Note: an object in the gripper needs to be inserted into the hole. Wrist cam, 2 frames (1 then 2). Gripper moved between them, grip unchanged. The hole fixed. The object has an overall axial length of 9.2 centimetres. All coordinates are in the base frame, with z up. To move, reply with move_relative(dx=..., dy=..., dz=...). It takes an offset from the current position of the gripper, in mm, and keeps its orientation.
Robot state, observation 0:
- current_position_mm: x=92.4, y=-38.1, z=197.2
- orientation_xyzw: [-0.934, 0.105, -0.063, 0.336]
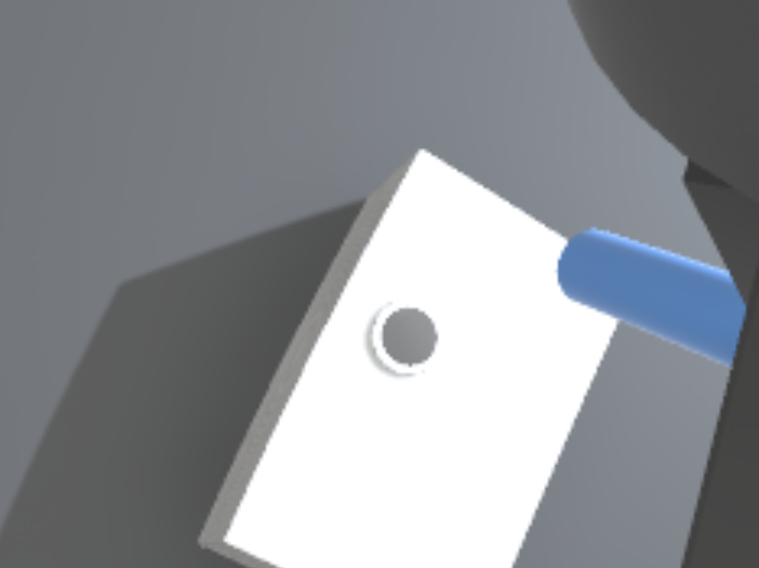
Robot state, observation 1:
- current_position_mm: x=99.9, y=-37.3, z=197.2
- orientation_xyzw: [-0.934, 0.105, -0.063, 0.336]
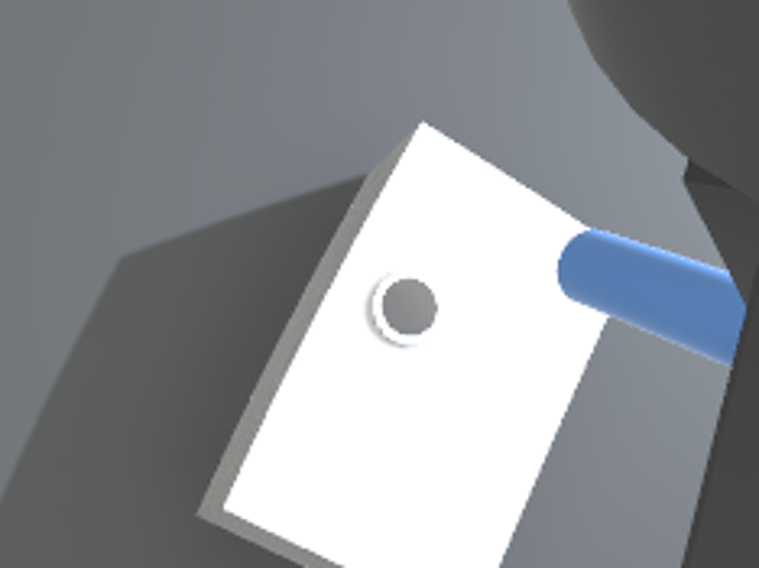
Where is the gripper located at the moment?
x=99.9, y=-37.3, z=197.2
